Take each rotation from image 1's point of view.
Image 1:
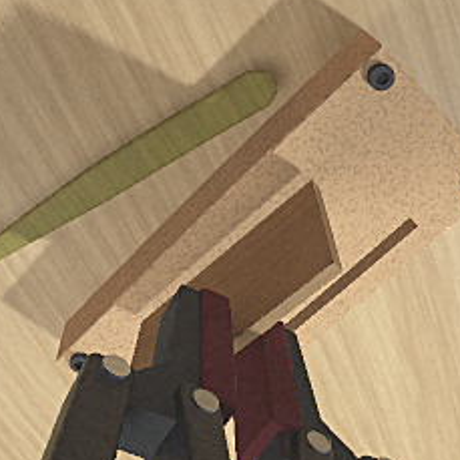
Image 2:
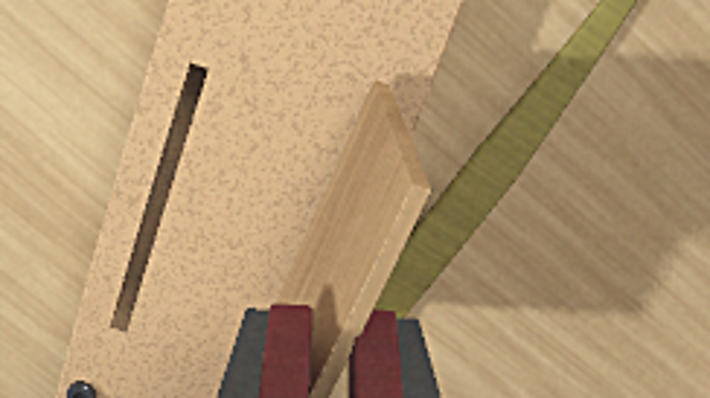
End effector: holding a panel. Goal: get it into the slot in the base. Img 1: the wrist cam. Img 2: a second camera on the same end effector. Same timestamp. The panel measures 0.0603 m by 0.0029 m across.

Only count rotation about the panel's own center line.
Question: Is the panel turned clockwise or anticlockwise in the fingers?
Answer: Clockwise
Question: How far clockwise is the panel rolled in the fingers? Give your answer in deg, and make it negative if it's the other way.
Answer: 18
